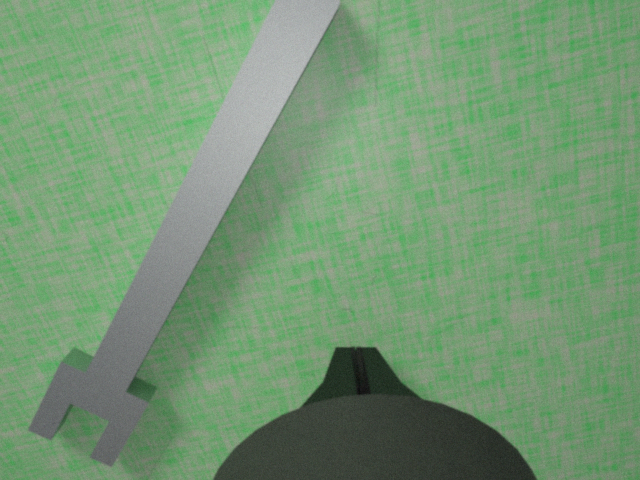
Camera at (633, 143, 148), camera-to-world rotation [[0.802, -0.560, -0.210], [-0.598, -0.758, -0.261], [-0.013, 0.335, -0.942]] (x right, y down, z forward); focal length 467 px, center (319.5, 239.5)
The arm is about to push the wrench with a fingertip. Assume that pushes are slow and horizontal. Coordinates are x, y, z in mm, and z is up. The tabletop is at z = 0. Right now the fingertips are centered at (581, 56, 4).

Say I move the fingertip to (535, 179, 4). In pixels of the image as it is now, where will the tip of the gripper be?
(7, 172)

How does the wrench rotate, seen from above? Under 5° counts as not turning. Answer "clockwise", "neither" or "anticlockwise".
anticlockwise

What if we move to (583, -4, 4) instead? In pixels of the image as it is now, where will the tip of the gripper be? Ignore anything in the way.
(444, 469)

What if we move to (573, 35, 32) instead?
(374, 476)

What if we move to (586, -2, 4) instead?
(450, 462)

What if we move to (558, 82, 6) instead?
(258, 351)

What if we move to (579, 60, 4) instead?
(342, 361)
